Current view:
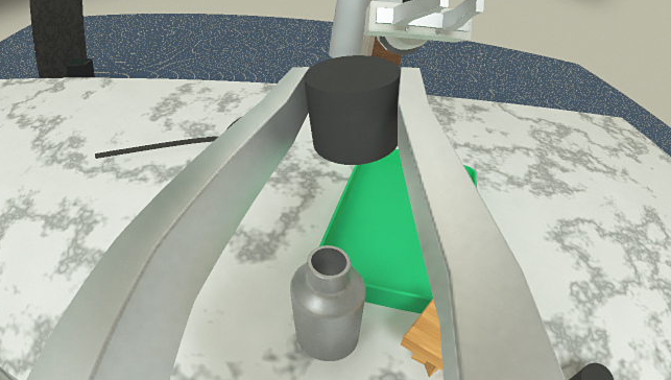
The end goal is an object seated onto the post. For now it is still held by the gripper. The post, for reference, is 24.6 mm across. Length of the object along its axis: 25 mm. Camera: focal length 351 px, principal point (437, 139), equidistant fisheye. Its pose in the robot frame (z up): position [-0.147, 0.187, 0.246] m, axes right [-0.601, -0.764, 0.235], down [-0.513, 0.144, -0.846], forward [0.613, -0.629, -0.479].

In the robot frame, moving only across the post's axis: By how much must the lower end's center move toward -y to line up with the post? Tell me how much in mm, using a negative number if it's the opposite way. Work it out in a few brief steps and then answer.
Move to the right ≈ -6.9 mm, along [-0.48, -0.88, 0.00]
Move further from the camera ≈ 19.5 mm, along [0.88, -0.48, 0.00]
y: -6.9 × -0.88 + 19.5 × -0.48 = -3.3 mm
Answer: +3.3

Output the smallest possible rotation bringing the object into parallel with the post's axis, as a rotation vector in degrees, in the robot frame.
[10, -3, 0]

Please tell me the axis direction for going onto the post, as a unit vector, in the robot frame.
[0.00, 0.00, -1.00]

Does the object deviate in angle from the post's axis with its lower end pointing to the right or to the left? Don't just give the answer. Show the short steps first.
Lower end at (356, 138)
20 mm back along its center line: (352, 87)
If it were straight, that would be at (364, 86)
The difference has a component of 11.1 px to the left
At about 3.06 px/mm, that's 11.1 / 3.06 = 3.6 mm
Its top leans asin(3.6 / 20) = 10° that way, so its lower end points to the right
Answer: Right

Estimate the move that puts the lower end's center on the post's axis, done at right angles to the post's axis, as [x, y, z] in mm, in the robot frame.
[20.4, -3.4, 0.0]

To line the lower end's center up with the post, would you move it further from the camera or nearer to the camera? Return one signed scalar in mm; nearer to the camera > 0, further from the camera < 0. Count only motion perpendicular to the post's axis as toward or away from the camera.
-19.5

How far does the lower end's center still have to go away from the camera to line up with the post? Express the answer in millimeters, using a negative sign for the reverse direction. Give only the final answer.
+19.5

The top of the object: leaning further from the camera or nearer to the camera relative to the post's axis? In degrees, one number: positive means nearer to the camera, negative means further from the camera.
+2

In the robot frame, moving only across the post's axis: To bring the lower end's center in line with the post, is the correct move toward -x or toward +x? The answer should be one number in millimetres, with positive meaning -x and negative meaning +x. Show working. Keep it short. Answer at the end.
Move to the right ≈ -6.9 mm, along [-0.48, -0.88, 0.00]
Move further from the camera ≈ 19.5 mm, along [0.88, -0.48, 0.00]
x: -6.9 × -0.48 + 19.5 × 0.88 = 20.5 mm
Answer: -20.5

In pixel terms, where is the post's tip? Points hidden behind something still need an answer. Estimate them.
(329, 261)

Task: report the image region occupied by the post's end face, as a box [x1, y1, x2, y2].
[308, 245, 349, 278]

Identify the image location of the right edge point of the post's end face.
(349, 263)

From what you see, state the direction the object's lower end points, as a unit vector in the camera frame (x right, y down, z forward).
[-0.06, 0.83, 0.55]

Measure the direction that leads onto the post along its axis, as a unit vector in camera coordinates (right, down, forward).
[-0.23, 0.85, 0.48]

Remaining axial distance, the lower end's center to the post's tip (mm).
92.7 mm

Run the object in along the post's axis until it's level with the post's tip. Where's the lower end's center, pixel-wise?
(340, 291)
